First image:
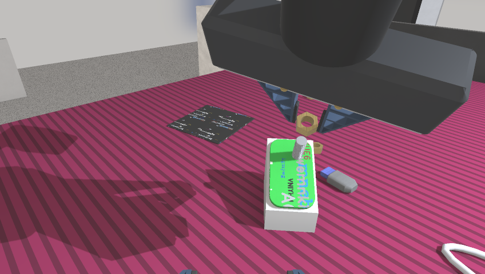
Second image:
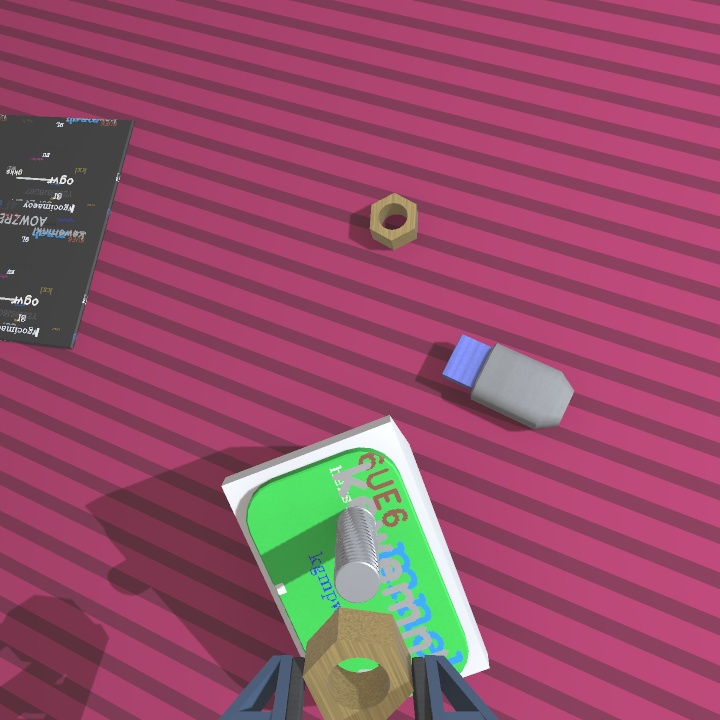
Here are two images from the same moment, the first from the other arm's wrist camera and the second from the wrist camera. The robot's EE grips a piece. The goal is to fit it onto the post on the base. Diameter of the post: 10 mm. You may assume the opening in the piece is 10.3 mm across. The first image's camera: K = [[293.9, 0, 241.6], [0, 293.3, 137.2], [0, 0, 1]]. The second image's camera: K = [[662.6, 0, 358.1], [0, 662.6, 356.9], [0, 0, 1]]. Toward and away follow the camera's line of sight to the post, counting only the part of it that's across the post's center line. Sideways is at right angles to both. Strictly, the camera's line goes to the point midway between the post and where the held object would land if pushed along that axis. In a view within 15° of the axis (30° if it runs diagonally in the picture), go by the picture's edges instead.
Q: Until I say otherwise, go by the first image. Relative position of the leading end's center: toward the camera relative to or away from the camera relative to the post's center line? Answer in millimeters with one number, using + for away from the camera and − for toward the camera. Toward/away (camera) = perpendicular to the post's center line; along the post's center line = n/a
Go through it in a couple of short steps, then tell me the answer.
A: The first image: leading end at (305, 126), post at (301, 140)
The second image: leading end at (358, 648), post at (357, 583)
Let g be the gap along the axis, d the offset away from the first image's camera, and s the offset to the right in the first image
s ≈ 0.0 mm
In the first image it looks 11.6 mm out along the axis: 0.55 g + 0.84 d = 11.6
In the second image it looks 10.8 mm out along the axis: 0.51 g - 0.86 d - 0.05 s = 10.8
Solving: g = 21.1 mm, d = 0.0 mm
=> 0.0

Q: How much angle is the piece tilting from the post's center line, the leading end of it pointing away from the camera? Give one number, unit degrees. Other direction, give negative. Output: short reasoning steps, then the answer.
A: If it were straight, the piece would be seen about 36° from end-on
It's seen about 32° from end-on
Its back end leans 36 - 32 = 4° toward the camera, so its leading end points away from the camera
=> 4
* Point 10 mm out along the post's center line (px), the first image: (303, 134)
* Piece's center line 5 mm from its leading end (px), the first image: (306, 123)
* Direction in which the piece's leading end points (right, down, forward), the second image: [0.01, -0.27, 0.96]
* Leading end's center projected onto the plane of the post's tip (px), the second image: (357, 583)
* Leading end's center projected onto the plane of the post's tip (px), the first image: (301, 140)

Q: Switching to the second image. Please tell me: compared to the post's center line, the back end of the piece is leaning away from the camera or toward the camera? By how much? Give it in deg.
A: Away, 4 degrees

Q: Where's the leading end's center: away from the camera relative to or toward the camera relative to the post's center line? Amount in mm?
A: Away, 0.1 mm
